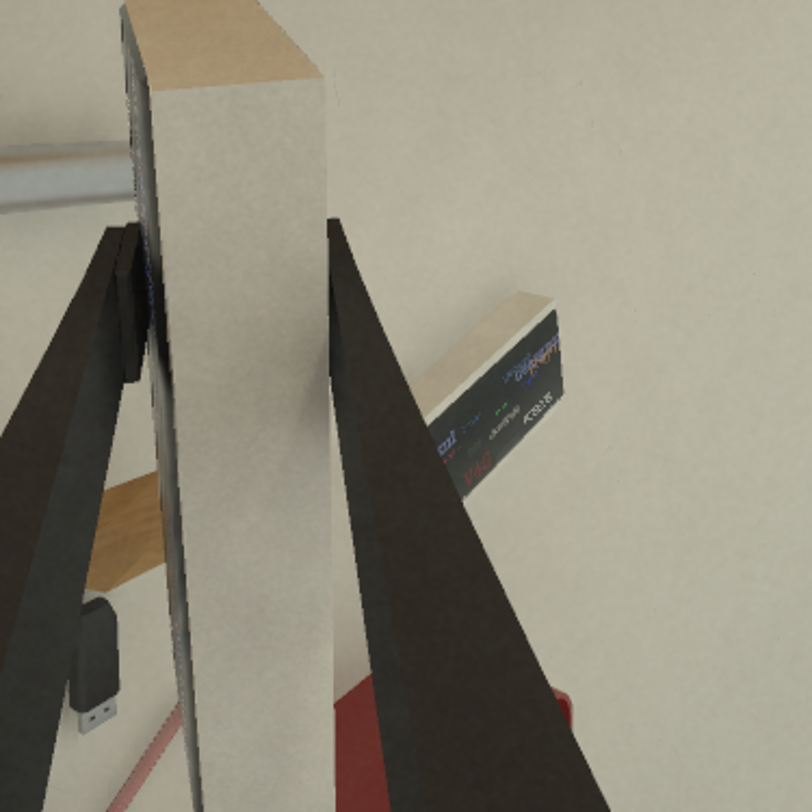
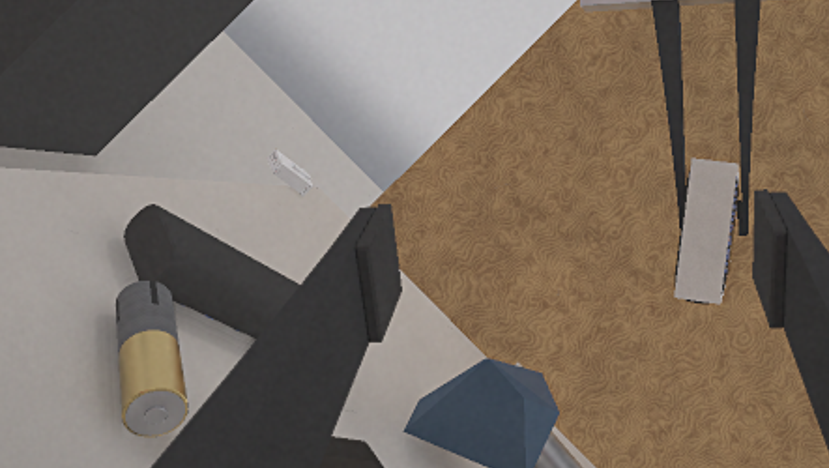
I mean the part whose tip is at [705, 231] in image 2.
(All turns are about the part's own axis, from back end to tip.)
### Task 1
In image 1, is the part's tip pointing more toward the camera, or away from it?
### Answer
Away
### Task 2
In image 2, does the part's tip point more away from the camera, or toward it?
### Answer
Toward
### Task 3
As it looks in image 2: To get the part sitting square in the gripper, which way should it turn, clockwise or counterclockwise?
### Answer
Counterclockwise
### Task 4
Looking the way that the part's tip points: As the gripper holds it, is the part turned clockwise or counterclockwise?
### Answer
Counterclockwise
